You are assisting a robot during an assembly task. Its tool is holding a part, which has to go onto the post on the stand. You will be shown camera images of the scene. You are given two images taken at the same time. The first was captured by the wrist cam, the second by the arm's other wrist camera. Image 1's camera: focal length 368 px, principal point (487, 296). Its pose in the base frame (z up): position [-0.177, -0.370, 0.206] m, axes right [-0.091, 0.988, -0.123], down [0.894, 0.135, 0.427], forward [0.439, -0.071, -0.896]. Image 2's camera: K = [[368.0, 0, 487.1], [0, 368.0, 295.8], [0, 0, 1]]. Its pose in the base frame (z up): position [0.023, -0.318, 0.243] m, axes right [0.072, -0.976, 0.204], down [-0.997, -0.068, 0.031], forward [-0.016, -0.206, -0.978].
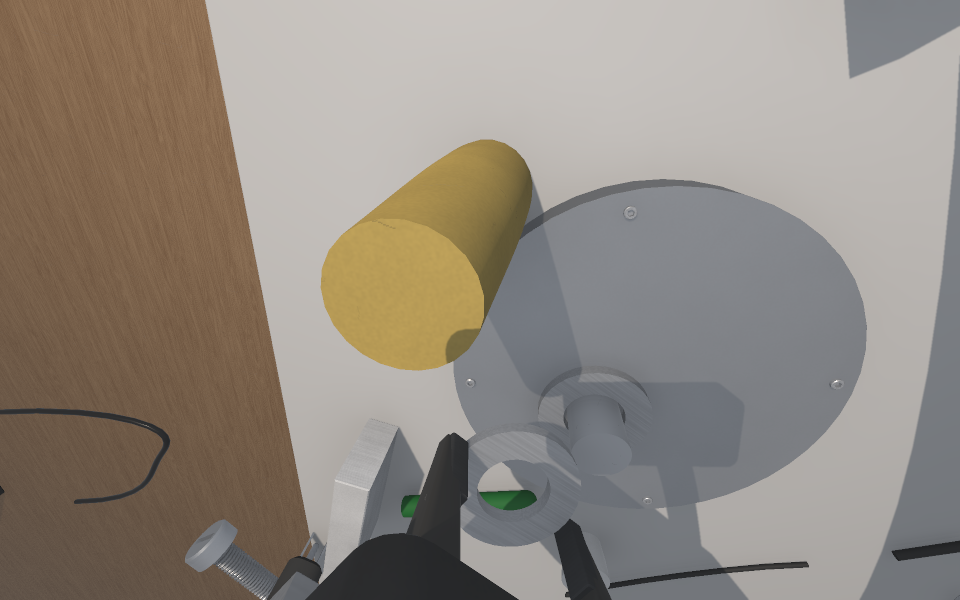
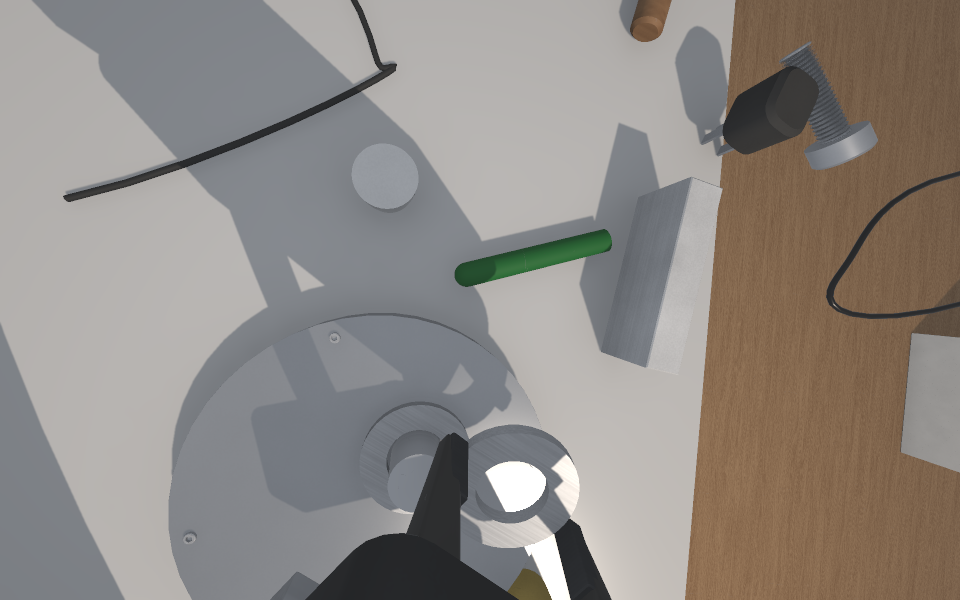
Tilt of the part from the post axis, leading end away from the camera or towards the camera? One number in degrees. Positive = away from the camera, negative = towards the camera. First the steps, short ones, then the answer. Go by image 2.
Leading end at (510, 482)
10 mm back along its center line: (513, 502)
If it were straight, that would be at (518, 496)
The difference has a component of 4.2 px away from the camera
At about 2.63 px/mm, that's 4.2 / 2.63 = 1.6 mm
Its tail end leans asin(1.6 / 10) = 9° that way, so its leading end points towards the camera
Answer: -9

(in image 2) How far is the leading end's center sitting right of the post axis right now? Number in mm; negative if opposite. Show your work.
Leading end at (510, 482), post at (418, 483)
Gap along the axis ≈ 13.6 mm
Pushed straight on, it lands at (502, 465)
Its miss has a component of 86.2 px right
Scale that way ≈ 2.46 px/mm
Offset = 86.2 / 2.46 = 35.0 mm
Answer: 35.0
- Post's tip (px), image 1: (601, 455)
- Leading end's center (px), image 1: (512, 480)
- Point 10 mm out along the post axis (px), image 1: (605, 476)
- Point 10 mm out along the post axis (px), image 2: (418, 497)
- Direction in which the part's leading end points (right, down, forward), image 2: [-0.04, -0.24, 0.97]
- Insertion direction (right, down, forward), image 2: [-0.20, -0.03, 0.98]
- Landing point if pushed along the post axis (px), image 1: (514, 452)

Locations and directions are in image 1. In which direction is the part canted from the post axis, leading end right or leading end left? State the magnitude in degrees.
Left, 11 deg
